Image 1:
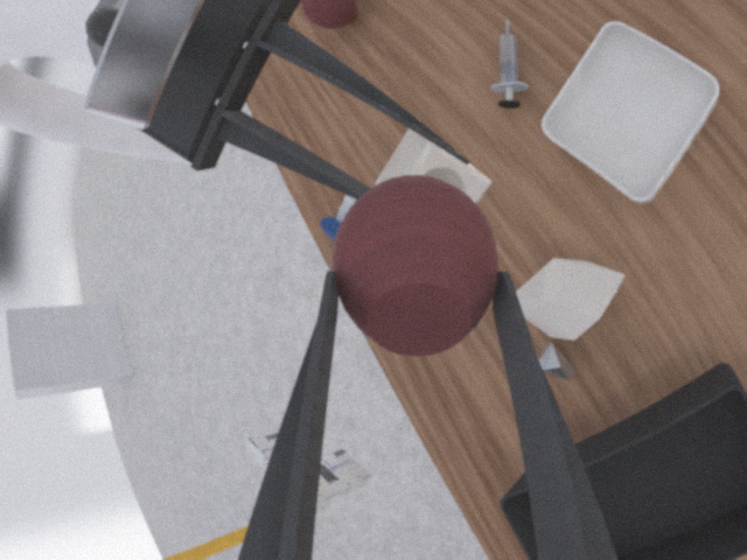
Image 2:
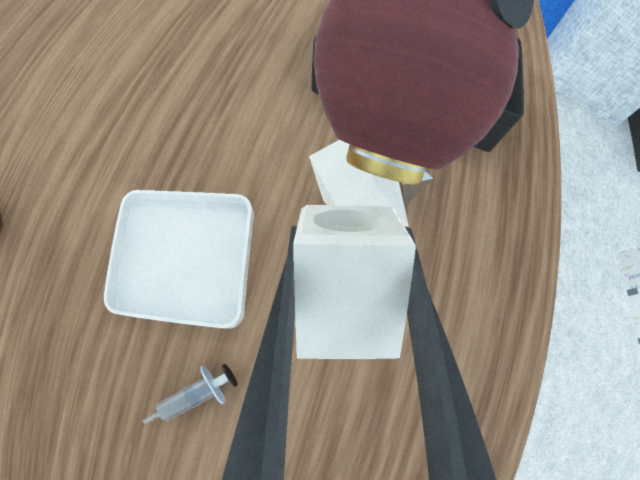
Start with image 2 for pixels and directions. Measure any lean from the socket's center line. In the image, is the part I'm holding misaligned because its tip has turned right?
No
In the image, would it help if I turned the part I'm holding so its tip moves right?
Yes
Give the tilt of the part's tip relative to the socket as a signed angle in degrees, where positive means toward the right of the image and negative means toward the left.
-13°
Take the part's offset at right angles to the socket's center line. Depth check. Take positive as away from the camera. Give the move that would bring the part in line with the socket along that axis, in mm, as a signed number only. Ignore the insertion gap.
+14.9
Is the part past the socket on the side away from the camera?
No
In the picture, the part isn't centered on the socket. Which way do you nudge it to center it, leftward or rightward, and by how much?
Leftward, 10.9 mm
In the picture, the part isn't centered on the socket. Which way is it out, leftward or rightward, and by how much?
Rightward, 10.9 mm
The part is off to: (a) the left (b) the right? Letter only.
b
